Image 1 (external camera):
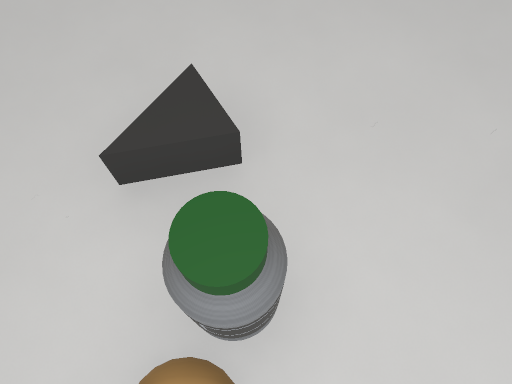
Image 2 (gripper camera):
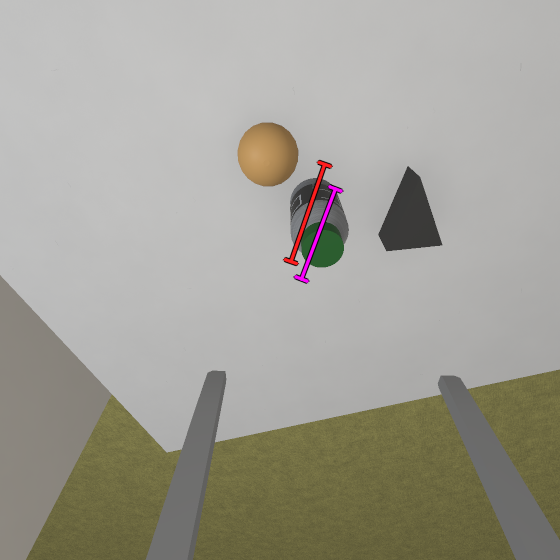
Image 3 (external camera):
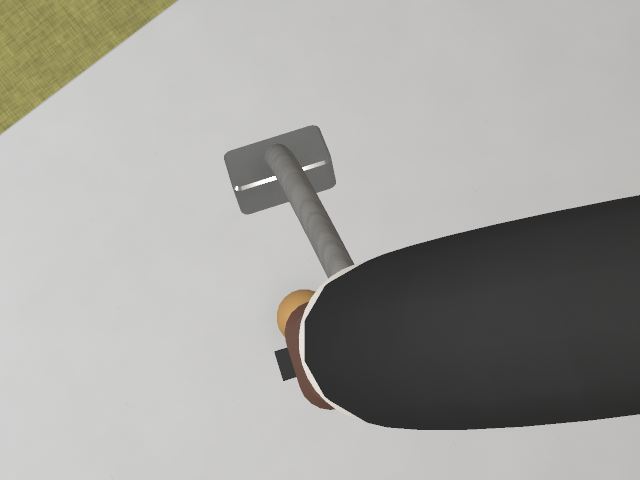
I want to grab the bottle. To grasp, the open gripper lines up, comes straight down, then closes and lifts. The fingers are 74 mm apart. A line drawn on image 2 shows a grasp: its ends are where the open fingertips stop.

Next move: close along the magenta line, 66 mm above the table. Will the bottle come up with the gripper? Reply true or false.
true
